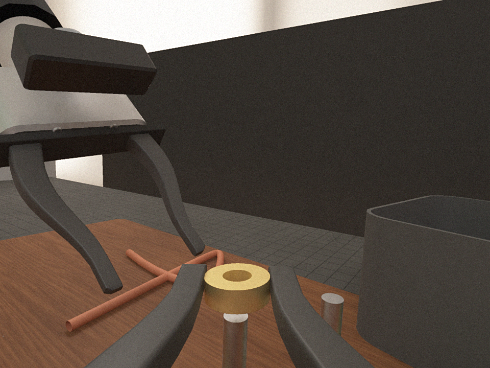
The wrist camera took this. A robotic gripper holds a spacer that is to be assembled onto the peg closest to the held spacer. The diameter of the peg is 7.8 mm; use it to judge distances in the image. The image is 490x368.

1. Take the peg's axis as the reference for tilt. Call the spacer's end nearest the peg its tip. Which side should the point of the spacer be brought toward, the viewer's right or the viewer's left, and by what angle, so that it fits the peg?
The viewer's left, 2°
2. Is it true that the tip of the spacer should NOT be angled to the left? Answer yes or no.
no
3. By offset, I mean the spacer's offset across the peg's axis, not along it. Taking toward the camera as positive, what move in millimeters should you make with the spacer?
-3.5 mm
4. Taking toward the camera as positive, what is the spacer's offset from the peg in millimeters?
3.5 mm
